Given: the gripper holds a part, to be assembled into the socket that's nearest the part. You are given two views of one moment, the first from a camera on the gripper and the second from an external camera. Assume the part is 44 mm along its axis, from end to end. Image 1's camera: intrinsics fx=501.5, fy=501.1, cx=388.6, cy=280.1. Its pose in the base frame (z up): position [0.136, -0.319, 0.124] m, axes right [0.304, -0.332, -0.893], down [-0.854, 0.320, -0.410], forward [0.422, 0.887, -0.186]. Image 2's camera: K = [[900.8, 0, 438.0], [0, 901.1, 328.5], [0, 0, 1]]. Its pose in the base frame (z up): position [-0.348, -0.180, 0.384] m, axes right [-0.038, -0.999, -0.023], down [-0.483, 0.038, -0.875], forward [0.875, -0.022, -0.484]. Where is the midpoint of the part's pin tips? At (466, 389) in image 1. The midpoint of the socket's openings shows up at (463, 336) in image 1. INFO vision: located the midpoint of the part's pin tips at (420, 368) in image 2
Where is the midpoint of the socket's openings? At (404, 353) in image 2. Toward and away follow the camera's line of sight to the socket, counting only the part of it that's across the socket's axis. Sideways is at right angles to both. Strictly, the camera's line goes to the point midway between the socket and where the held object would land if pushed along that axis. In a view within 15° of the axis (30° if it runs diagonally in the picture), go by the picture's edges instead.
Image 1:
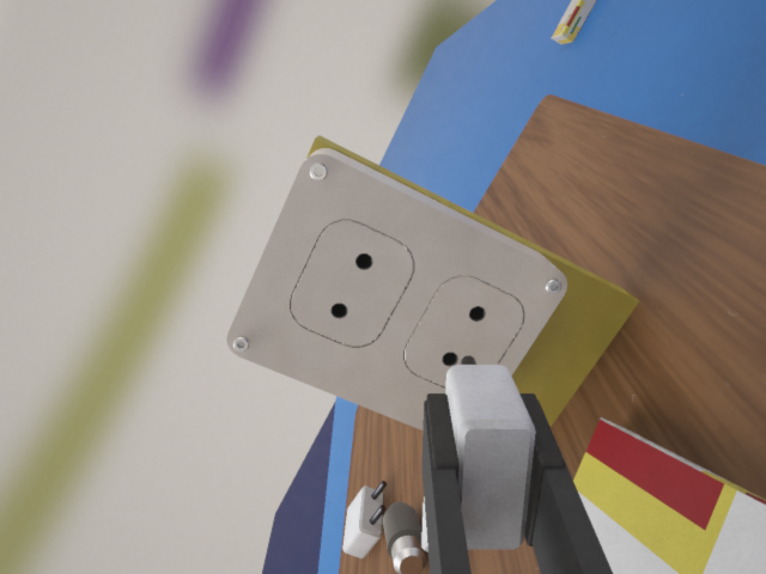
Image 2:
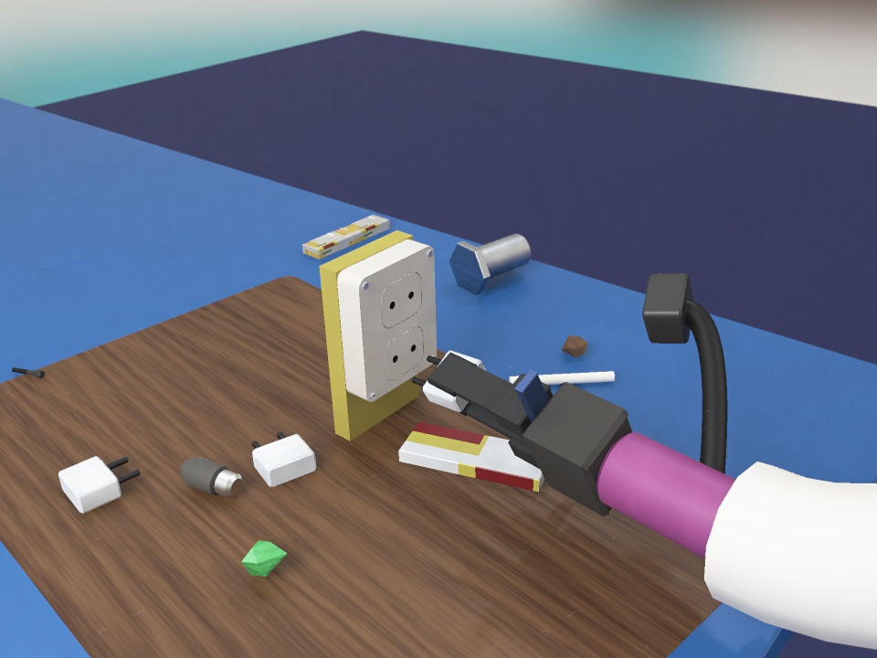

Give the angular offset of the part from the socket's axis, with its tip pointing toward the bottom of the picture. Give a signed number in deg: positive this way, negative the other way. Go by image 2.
3
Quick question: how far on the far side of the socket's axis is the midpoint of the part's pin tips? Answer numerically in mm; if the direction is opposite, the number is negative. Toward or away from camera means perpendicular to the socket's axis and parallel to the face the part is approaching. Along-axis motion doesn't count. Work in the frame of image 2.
-5.3
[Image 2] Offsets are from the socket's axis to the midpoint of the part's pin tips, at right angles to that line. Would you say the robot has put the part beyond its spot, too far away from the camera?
No
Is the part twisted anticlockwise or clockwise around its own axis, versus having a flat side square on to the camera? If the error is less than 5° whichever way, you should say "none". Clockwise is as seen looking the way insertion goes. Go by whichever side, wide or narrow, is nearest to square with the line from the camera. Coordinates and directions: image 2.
Clockwise
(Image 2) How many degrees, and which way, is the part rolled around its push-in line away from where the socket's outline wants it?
27° counterclockwise.
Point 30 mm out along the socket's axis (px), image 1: (482, 383)
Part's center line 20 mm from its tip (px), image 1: (476, 427)
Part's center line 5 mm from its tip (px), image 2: (426, 370)
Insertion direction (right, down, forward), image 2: [-0.76, -0.30, 0.57]
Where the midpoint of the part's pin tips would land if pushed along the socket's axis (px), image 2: (397, 358)
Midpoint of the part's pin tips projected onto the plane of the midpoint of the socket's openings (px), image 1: (454, 355)
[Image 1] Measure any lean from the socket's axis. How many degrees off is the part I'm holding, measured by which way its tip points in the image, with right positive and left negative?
2°
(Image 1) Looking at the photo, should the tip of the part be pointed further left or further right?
It should be pointed further left.
